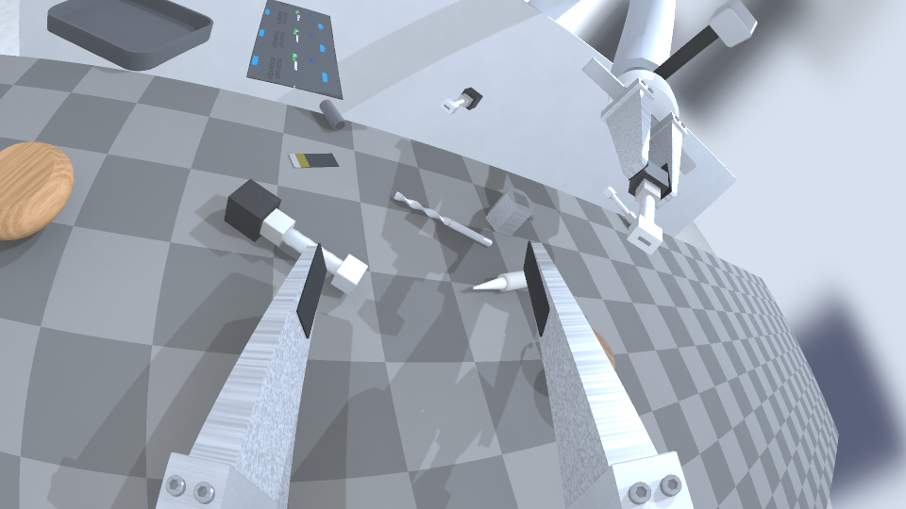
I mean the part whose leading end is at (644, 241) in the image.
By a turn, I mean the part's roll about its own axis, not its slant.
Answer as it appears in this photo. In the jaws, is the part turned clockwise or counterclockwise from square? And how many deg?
Counterclockwise, 16°
